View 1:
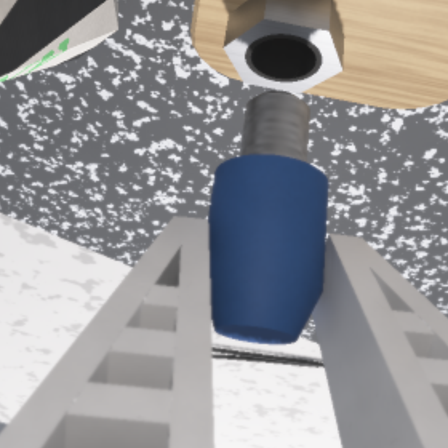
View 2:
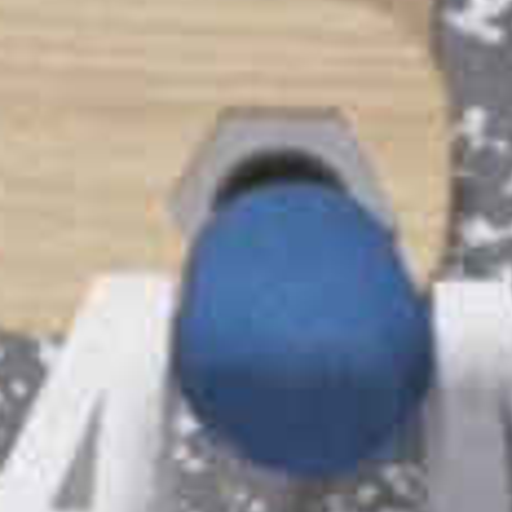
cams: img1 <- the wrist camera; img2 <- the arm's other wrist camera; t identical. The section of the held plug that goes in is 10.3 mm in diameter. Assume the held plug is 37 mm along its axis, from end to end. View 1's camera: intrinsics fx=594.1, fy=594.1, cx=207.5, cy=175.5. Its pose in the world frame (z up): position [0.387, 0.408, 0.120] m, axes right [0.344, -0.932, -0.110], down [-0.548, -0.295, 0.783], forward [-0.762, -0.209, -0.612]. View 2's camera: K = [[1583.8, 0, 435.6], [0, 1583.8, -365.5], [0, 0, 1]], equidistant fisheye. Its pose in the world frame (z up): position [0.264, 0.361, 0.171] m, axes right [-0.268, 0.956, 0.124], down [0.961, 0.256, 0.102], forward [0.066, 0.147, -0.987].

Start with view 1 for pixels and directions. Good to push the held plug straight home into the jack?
Yes. It's lined up and straight, so push it straight in.
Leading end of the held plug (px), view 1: x=278, y=103
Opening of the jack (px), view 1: x=283, y=59
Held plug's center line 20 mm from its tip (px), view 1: x=267, y=218
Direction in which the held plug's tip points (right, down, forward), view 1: [0.13, -0.89, 0.43]
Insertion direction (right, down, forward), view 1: [0.14, -0.89, 0.43]
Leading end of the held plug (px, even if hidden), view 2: x=286, y=242
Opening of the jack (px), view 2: x=282, y=216
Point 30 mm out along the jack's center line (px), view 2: x=299, y=320
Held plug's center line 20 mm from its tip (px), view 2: x=297, y=314
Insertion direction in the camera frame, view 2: [-0.13, 0.11, 0.98]
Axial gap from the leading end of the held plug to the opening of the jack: 8.7 mm
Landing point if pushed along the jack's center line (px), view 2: x=282, y=216
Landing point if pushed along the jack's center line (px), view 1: x=283, y=59
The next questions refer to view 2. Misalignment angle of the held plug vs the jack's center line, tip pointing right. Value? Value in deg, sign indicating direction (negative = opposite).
0
